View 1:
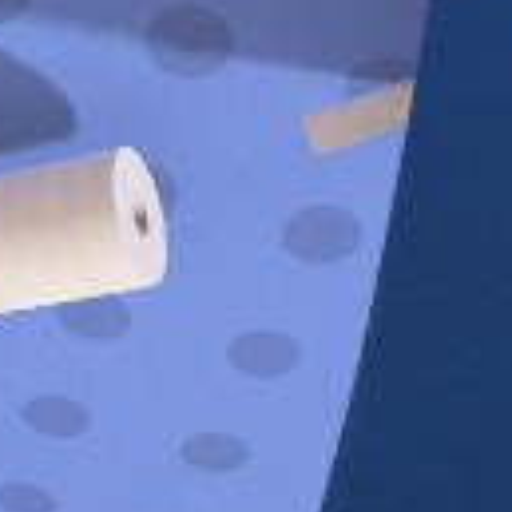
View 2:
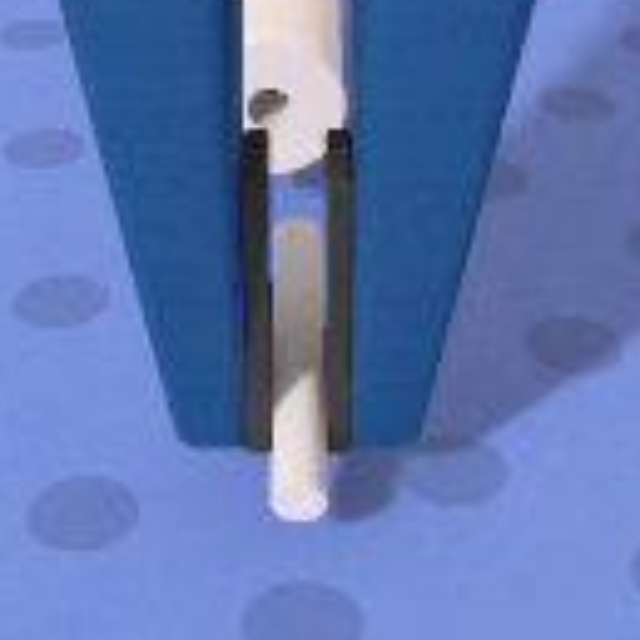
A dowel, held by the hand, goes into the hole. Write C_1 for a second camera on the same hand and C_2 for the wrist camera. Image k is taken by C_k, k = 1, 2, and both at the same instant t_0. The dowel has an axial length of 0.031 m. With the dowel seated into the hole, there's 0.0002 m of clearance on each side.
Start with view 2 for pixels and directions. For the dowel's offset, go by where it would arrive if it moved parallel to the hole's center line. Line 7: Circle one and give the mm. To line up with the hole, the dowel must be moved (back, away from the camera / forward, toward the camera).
Forward, toward the camera, 3 mm

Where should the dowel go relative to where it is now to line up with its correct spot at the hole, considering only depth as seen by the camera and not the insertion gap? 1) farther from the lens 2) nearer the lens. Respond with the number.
2

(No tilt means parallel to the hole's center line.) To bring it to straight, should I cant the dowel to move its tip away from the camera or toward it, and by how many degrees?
Tip away from the camera, 8°

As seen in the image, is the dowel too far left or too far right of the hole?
Too far right

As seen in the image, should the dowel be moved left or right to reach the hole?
Left
